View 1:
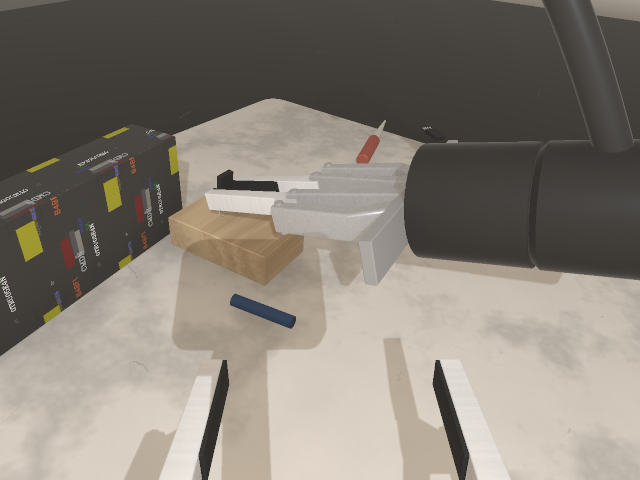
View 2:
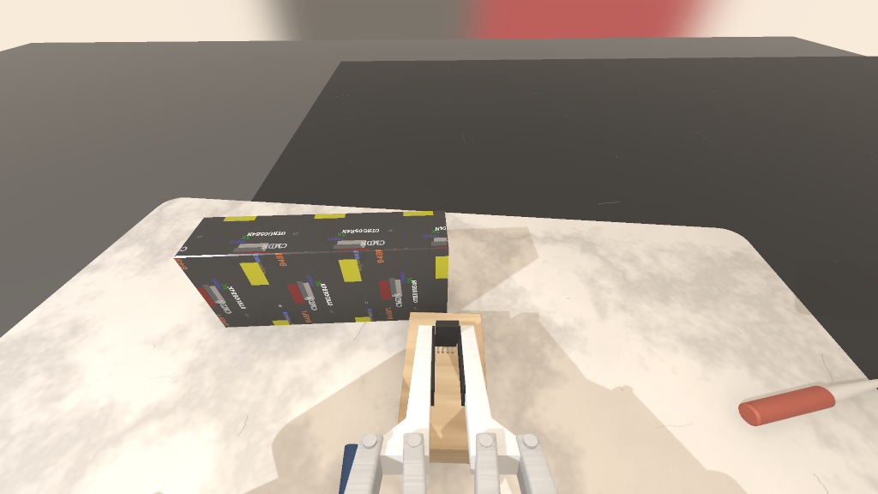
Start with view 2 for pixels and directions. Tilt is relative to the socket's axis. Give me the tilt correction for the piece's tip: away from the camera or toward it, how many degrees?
Toward the camera, 4.6°
